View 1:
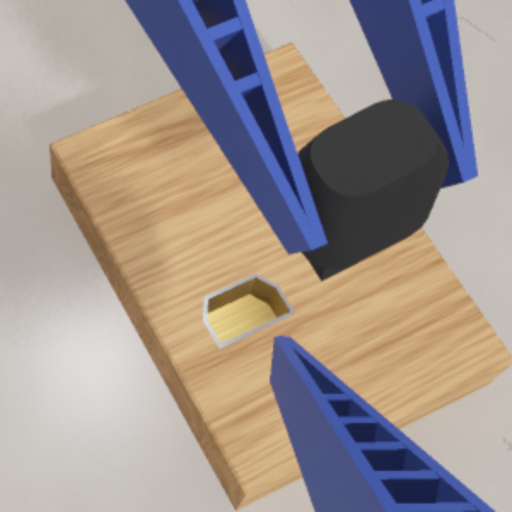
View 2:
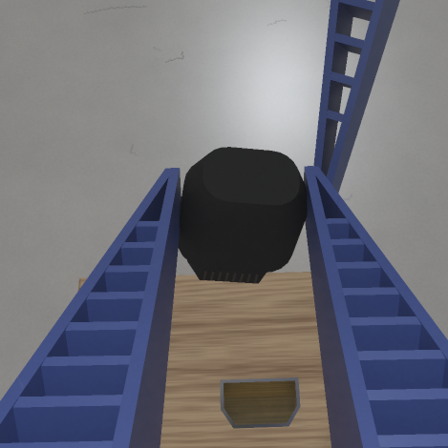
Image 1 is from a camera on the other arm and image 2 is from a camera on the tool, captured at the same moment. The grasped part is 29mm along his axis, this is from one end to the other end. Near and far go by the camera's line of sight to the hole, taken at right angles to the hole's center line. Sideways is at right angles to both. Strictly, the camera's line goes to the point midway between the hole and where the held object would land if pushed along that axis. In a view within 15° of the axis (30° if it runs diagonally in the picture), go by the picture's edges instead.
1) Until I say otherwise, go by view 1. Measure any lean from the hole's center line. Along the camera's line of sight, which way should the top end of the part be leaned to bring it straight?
Away from the camera

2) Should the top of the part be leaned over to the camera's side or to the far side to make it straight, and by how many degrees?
To the far side, 6 degrees.

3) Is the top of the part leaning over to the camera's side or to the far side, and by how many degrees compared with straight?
To the camera's side, 6 degrees.

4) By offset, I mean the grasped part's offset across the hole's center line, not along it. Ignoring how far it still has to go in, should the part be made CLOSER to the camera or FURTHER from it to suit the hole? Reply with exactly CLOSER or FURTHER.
FURTHER

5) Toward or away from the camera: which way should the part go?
Away from the camera

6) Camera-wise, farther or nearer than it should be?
Nearer

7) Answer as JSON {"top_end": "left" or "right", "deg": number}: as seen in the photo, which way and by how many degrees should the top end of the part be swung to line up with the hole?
{"top_end": "right", "deg": 6}

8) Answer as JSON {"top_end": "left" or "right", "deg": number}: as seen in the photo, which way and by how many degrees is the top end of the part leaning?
{"top_end": "left", "deg": 6}

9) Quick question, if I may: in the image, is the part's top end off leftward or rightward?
It is off 6° leftward.

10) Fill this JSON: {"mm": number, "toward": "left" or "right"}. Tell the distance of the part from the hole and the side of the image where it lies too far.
{"mm": 13, "toward": "right"}

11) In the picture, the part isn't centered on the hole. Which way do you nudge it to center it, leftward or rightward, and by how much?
Leftward, 13 mm

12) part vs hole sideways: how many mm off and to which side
13 mm, right
